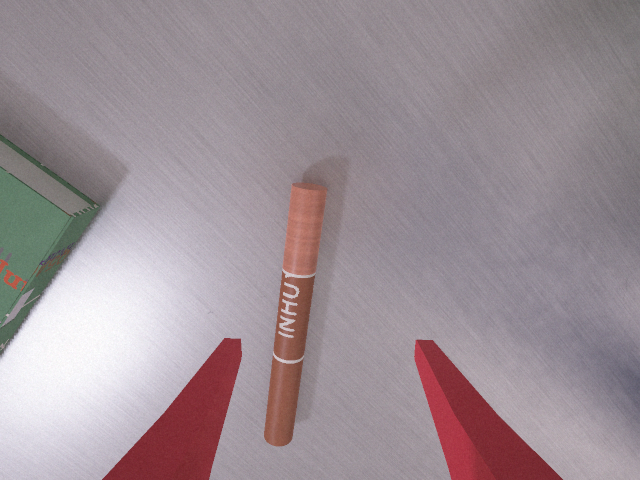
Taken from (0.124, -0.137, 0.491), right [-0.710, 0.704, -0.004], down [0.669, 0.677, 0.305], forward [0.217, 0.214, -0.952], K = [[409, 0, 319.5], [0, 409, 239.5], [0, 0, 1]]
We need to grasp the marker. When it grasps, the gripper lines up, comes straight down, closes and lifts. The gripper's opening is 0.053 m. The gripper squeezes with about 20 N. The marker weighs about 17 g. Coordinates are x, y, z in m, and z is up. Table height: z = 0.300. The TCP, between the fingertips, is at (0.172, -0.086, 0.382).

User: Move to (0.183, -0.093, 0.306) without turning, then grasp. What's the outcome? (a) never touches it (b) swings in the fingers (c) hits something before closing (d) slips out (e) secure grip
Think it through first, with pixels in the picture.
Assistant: Open fingertips: (244, 265) and (354, 266)
Their height above the table: 0.006 m
Way in: clear.
The fingers overlap it by 0.010 m from their tips.
Width at the pads: 0.016 m
Once gripped, the pads press on it about 5° from head-on.
Weight: about 17 g
Center of mass: (292, 323), 0.030 m horizontally from the middle of where it's gripped
The pads can hold that.
Answer: e

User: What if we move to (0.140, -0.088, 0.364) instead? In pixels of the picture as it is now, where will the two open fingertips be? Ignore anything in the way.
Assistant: (311, 254) and (472, 256)

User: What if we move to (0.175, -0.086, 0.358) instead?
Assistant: (248, 315) and (395, 316)
